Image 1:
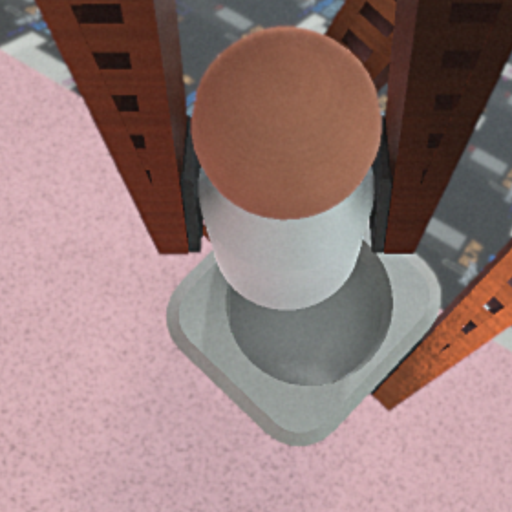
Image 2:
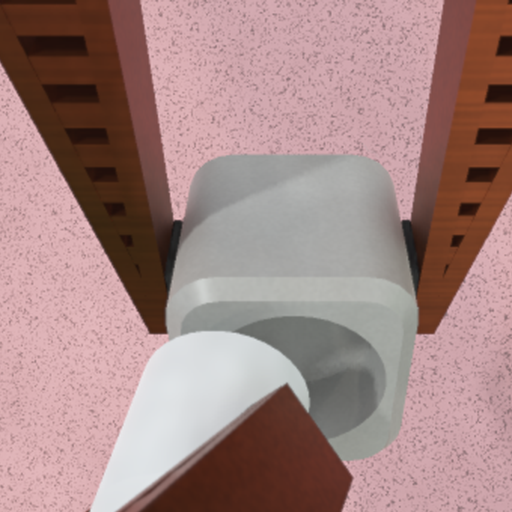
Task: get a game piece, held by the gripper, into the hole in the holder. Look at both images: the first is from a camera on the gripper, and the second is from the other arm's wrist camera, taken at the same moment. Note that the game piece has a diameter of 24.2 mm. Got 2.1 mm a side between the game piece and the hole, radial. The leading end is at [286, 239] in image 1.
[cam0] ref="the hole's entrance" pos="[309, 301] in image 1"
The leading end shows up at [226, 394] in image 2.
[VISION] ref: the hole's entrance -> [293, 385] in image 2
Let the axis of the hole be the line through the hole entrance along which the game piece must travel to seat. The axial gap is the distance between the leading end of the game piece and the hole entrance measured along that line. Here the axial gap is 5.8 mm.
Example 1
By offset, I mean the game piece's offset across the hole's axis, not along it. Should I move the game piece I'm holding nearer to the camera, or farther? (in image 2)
I should move it farther.
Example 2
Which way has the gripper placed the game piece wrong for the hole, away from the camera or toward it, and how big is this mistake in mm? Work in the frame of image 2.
Toward the camera, 4 mm.
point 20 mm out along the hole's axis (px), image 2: [293, 494]
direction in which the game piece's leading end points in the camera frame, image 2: [0.10, -0.65, 0.75]
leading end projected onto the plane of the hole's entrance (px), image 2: [228, 366]
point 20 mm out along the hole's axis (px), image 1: [317, 287]
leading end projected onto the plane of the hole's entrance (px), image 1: [285, 244]
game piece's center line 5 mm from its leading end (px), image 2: [220, 419]
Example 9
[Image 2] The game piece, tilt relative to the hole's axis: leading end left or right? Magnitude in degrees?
6° right
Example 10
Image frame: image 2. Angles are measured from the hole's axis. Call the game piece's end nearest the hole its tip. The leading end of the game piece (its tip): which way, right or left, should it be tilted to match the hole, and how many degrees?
Left, 6°
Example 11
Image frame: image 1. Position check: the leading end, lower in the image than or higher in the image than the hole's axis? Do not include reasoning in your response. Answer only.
higher
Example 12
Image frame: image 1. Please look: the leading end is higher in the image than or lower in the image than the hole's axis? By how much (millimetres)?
10 mm higher
